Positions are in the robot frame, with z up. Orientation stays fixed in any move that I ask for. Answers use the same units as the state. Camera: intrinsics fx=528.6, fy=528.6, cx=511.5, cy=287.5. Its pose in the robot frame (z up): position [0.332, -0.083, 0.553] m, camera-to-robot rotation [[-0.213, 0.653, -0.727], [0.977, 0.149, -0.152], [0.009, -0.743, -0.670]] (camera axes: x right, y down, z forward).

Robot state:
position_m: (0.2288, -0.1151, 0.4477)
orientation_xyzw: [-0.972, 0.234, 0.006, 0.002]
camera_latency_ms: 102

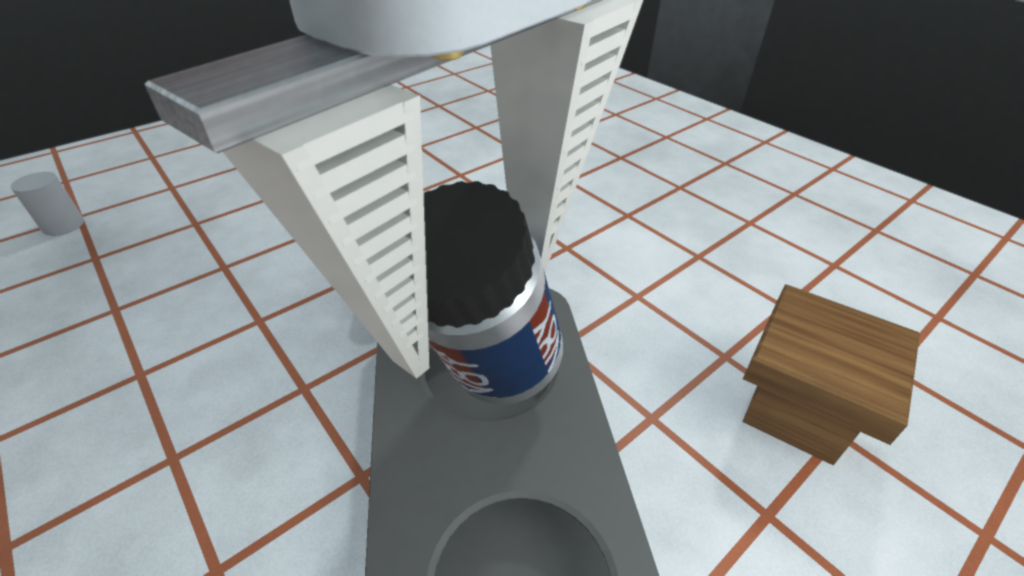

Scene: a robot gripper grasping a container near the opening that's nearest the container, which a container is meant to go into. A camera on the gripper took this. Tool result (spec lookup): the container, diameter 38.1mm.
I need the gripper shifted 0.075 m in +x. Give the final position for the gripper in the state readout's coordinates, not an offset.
(0.3038, -0.1151, 0.4477)
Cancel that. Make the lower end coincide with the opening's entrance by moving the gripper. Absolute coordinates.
(0.2228, -0.1233, 0.4334)
